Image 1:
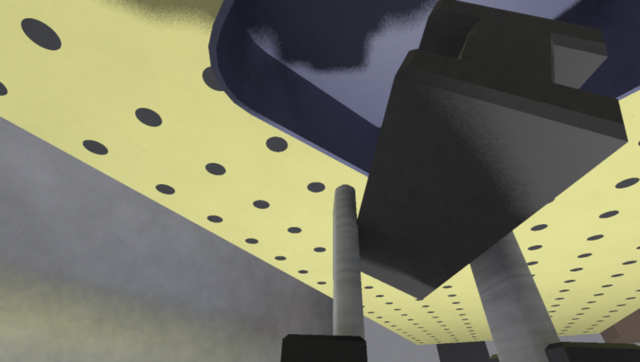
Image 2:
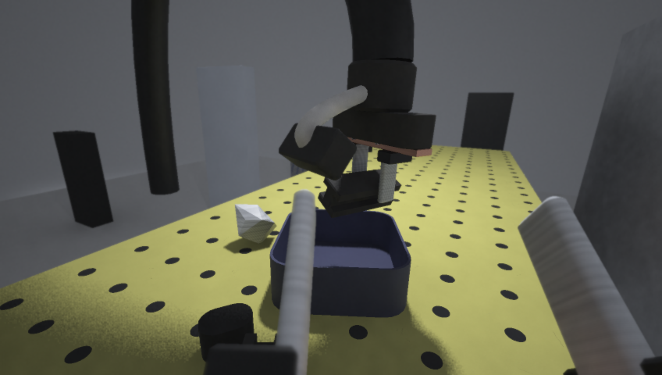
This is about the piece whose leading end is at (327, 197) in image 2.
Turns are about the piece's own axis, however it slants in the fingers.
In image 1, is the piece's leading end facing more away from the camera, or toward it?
toward

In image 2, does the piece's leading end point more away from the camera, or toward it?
toward

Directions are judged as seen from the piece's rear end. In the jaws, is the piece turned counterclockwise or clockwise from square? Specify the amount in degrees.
counterclockwise, 24.8°
